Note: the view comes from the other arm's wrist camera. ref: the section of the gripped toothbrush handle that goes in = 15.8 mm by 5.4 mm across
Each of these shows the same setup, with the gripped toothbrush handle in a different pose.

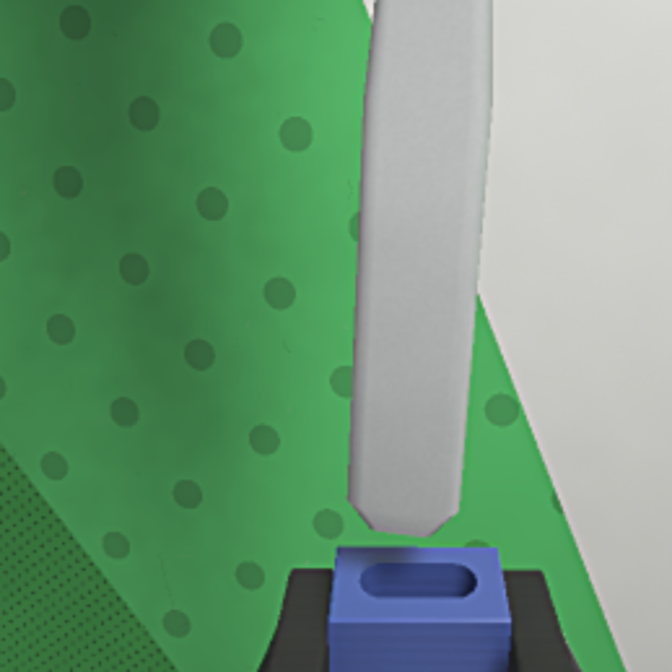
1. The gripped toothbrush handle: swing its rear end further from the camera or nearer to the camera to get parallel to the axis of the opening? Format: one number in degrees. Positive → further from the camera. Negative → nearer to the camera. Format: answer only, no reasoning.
-7

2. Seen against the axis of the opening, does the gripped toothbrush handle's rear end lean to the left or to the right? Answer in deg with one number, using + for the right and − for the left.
+3

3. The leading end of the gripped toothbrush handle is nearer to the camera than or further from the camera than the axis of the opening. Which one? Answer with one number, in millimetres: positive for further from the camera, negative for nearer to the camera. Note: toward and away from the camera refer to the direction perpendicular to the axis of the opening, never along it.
-1.9

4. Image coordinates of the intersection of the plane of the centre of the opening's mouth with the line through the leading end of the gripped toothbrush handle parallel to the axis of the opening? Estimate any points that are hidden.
(400, 589)

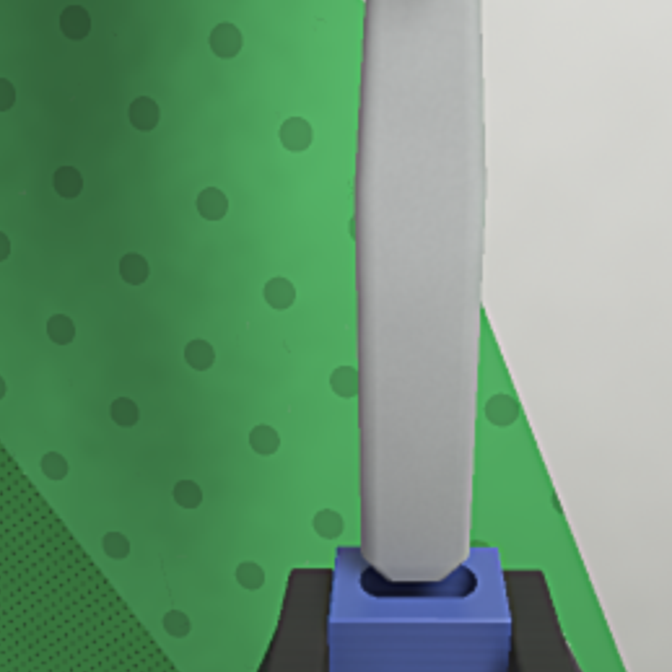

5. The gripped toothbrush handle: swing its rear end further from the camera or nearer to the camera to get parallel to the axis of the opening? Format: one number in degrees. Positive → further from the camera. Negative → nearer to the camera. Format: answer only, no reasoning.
0

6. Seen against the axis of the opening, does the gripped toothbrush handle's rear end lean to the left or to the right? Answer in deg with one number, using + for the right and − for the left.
0

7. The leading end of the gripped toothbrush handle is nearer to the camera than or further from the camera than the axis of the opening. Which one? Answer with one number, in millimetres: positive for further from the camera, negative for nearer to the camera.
0.0

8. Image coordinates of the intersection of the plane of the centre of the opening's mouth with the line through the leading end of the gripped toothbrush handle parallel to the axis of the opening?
(414, 580)
